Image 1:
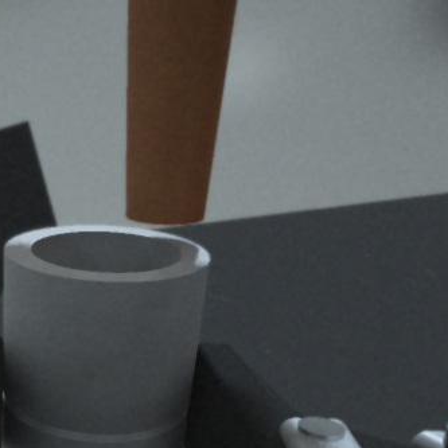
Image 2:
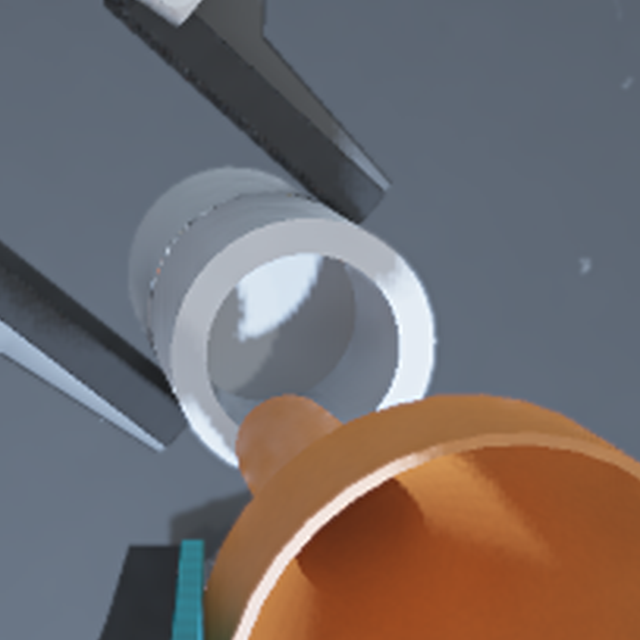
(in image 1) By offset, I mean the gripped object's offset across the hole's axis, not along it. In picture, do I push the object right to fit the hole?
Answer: No
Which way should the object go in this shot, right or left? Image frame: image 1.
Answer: It should go left.
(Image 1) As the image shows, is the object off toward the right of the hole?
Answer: Yes
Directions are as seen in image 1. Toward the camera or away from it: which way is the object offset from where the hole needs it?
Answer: Away
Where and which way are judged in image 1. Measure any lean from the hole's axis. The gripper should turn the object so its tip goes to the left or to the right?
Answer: So the tip goes to the left.
